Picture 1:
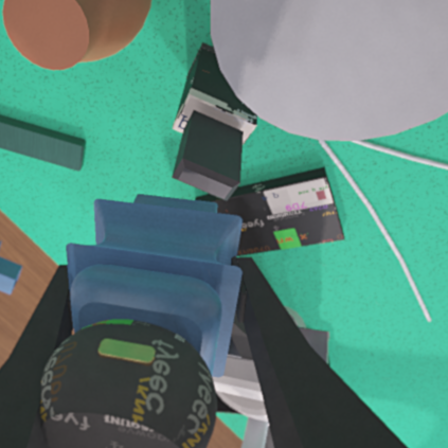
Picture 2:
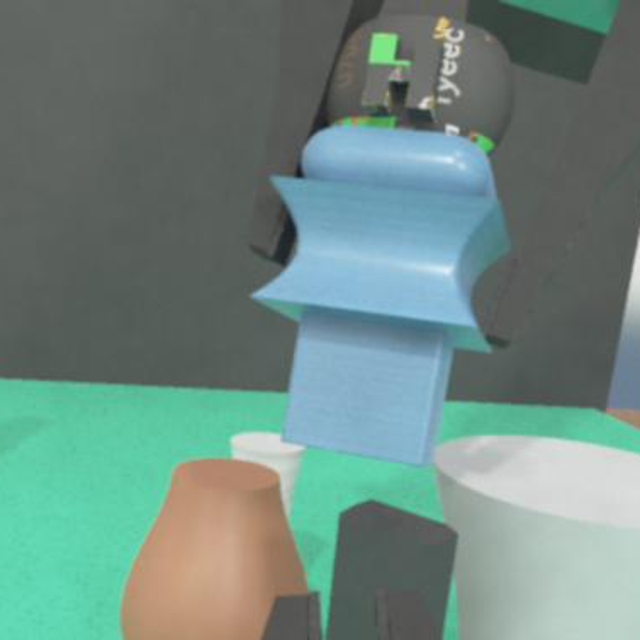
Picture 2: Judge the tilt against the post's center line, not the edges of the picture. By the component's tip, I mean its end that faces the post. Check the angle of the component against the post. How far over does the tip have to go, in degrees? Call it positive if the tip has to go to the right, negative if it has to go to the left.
+2.6°

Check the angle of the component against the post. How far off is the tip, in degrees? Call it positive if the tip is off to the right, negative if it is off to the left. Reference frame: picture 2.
-2.6°

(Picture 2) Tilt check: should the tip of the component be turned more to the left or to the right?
right

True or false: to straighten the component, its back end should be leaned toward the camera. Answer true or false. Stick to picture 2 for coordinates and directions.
true

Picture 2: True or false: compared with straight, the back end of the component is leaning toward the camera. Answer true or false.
false

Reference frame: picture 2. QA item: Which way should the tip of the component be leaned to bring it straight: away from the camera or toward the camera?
The tip should be leaned 13.4° away from the camera.

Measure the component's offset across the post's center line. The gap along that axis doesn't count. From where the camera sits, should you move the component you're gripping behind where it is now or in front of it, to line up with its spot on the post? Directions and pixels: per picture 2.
Behind

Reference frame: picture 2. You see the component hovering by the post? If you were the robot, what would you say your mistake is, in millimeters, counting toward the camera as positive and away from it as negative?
+4.0 mm

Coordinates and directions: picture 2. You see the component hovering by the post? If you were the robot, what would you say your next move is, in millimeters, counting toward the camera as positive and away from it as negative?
-4.0 mm

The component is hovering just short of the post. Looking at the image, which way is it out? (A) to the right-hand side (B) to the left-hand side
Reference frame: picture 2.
B

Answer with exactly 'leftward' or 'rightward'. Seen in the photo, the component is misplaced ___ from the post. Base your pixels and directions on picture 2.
leftward

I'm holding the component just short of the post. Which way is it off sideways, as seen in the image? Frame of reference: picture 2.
Left.
